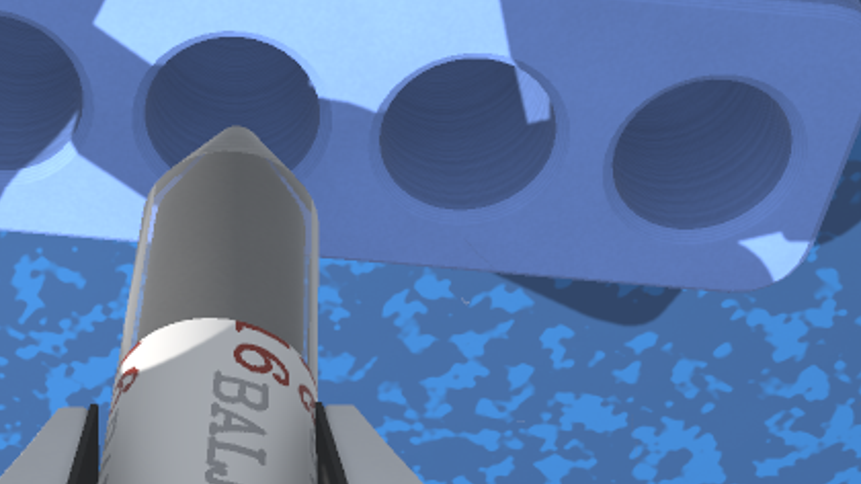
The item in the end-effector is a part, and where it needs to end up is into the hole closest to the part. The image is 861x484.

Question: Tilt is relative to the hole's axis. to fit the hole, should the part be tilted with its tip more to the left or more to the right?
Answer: left

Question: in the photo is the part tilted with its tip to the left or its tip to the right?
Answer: right

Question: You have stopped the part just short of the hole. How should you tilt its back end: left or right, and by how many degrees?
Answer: Right, 2°

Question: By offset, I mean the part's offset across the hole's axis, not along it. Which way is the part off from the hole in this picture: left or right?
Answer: right

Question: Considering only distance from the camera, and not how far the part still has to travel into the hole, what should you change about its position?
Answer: Move it closer to the camera

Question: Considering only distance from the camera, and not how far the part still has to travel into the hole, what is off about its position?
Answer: It is too far from the camera
